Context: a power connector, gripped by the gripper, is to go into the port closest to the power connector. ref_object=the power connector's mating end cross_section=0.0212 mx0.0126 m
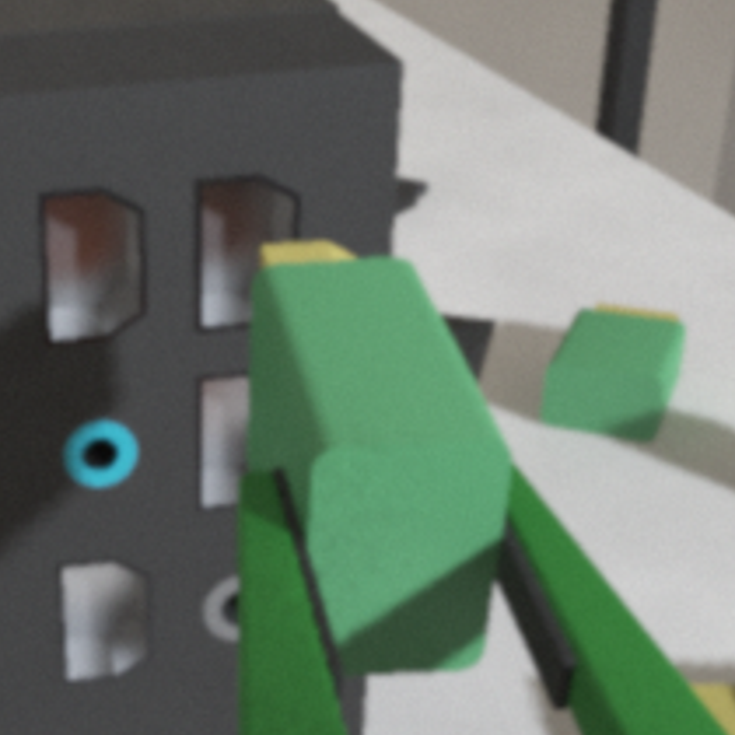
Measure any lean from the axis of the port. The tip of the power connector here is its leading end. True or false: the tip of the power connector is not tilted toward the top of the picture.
False

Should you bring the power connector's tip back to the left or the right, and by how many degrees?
The left, 4°

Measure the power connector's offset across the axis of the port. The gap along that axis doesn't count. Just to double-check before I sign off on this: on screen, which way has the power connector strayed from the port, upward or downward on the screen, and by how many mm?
Upward, 4.9 mm

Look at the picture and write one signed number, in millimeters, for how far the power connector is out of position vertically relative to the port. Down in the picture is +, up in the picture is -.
-4.9 mm
